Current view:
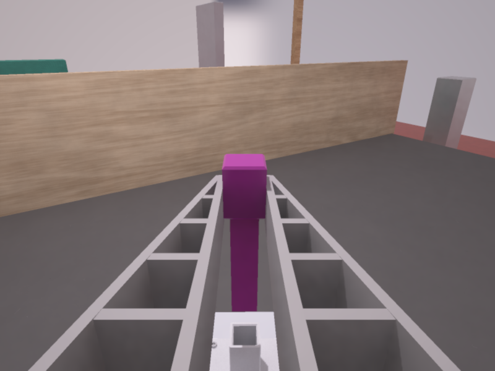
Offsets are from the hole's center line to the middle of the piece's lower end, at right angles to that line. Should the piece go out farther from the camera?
Yes

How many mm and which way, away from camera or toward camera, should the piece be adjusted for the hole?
4.5 mm away from the camera.

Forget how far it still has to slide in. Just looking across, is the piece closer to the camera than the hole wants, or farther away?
closer
